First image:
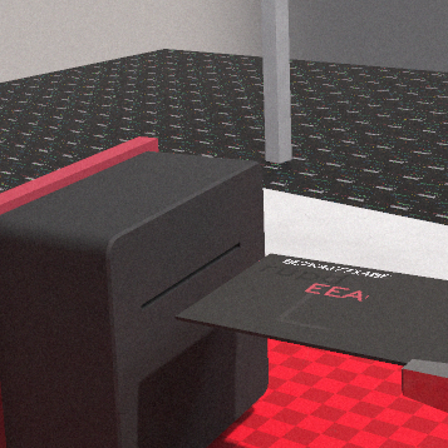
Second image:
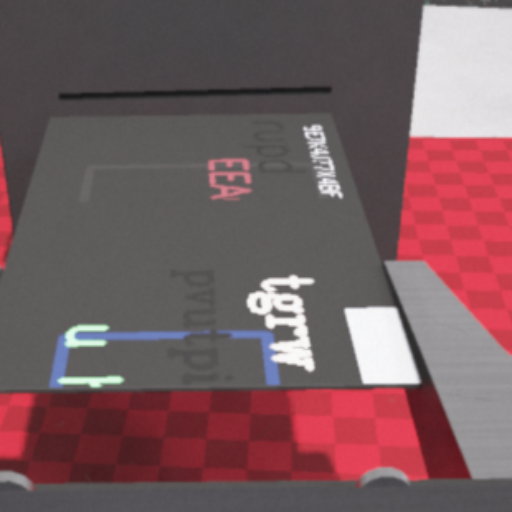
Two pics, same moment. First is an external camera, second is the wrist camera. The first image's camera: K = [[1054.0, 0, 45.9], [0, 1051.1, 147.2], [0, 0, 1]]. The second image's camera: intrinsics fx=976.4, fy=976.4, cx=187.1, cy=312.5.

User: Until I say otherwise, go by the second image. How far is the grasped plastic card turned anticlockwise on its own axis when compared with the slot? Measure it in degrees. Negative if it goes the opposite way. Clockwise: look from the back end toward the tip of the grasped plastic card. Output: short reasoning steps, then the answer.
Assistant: Across its tip, its midline runs from (57, 118) to (323, 115)
Matched to the slot, that would run from (58, 120) to (323, 113)
So it's rolled about 1° clockwise
=> -1
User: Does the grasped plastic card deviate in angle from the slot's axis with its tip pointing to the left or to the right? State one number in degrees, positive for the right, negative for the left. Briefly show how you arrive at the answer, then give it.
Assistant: Tip at (190, 117)
50 mm back along its center line: (192, 242)
If it were straight, that would be at (192, 242)
The difference has a component of 0.0 px to the left
At about 6.68 px/mm, that's 0.0 / 6.68 = 0.0 mm
Its back end leans asin(0.0 / 50) = 0° that way
=> 0
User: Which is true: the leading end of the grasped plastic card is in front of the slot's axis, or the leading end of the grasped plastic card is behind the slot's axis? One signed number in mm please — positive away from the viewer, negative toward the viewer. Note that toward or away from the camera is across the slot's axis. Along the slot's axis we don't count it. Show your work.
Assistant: The second image: tip at (190, 117), slot at (194, 94)
The first image: tip at (225, 283), slot at (194, 274)
Let g be the gap along the axis, d the offset away from the second image's camera, and s the offset to the right in the second image
s ≈ -0.9 mm
In the second image it looks 4.3 mm out along the axis: 0.35 g + 0.94 d + 0.01 s = 4.3
In the first image it looks 8.7 mm out along the axis: 0.88 g + 0.19 d + 0.43 s = 8.7
Solving: g = 10.2 mm, d = 0.8 mm
=> 0.8
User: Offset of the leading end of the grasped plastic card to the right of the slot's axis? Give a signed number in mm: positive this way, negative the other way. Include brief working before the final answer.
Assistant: Tip at (190, 117), slot at (194, 94)
Gap along the axis ≈ 10.1 mm
Pushed straight in, it lands at (190, 98)
Its miss has a component of 4.6 px to the left
Scale that way ≈ 4.97 px/mm
Offset = 4.6 / 4.97 = 0.9 mm
=> -0.9
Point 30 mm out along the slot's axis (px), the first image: (296, 291)
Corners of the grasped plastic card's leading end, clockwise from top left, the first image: (177, 314), (267, 254), (267, 257), (177, 317)
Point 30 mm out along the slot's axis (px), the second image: (196, 155)
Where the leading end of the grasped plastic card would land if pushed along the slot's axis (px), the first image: (192, 278)
